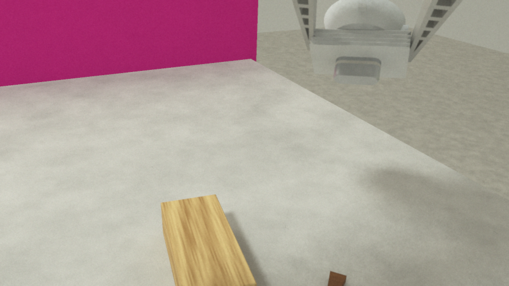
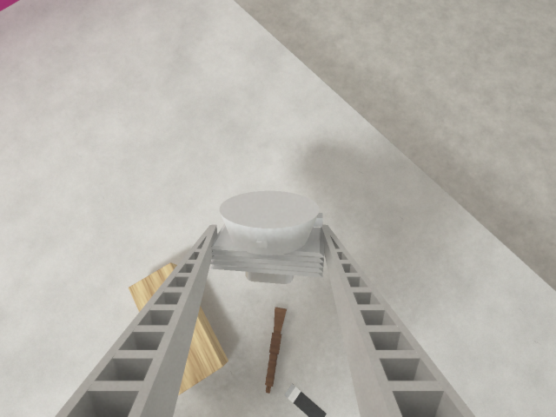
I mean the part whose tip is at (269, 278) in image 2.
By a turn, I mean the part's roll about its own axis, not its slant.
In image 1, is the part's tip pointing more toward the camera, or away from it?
Toward

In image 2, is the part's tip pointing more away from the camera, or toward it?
Away

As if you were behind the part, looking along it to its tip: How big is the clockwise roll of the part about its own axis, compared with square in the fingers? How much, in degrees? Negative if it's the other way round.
7.5

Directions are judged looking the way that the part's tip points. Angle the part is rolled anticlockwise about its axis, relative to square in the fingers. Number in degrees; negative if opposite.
-7.5

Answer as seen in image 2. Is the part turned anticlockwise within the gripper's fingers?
No
